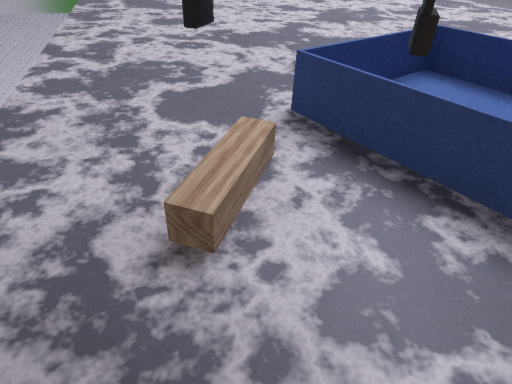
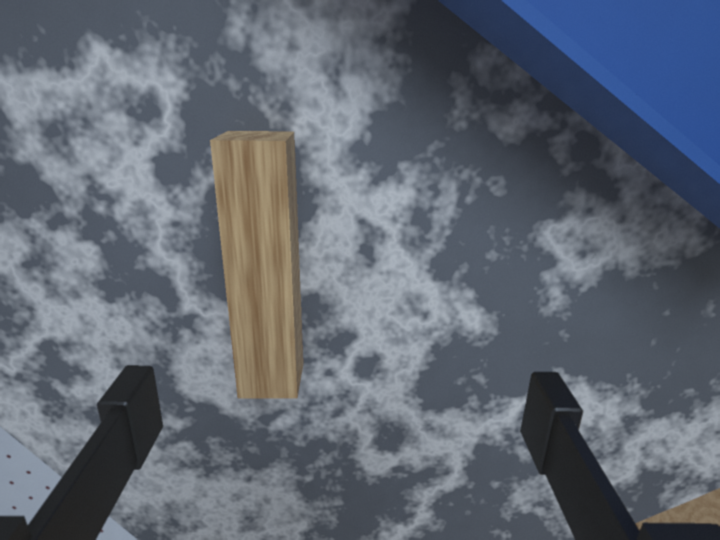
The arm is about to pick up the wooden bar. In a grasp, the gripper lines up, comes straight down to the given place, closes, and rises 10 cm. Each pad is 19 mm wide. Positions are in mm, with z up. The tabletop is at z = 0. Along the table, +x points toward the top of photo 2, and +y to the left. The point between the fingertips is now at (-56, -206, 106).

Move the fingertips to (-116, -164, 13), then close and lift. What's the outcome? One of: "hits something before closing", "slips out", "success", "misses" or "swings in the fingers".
success

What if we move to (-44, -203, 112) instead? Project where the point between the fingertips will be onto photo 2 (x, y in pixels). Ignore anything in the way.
(328, 377)

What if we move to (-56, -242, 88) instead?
(456, 364)

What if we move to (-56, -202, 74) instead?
(331, 340)

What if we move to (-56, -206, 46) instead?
(346, 304)

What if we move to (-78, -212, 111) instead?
(364, 471)

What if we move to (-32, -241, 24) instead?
(430, 228)

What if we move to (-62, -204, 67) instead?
(340, 346)
